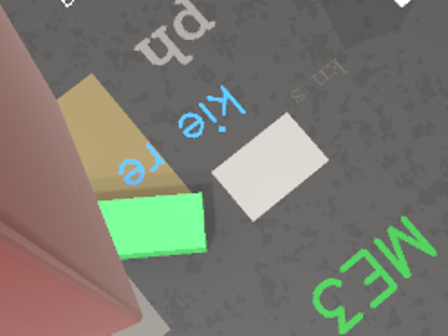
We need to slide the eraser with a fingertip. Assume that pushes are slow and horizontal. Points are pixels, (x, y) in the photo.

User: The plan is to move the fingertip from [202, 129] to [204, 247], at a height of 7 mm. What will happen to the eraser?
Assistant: It slides, and turns clockwise by about 50° (seen from above).
